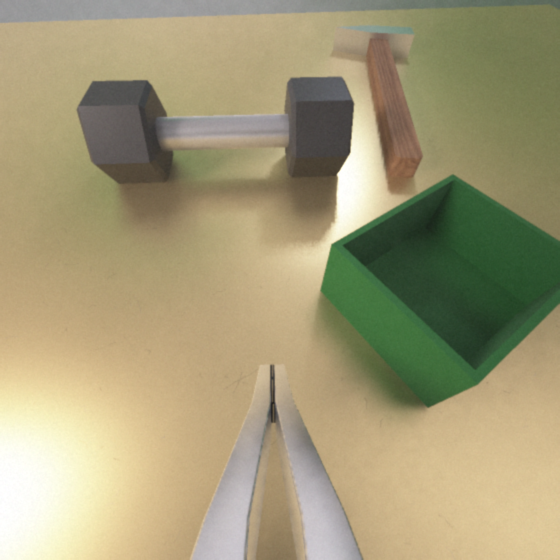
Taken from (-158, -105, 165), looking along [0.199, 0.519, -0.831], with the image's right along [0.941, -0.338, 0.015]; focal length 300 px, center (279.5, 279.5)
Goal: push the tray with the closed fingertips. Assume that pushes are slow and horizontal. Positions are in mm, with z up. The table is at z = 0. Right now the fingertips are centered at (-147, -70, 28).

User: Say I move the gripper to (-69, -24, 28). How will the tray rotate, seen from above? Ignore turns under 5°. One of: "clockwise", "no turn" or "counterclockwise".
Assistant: clockwise
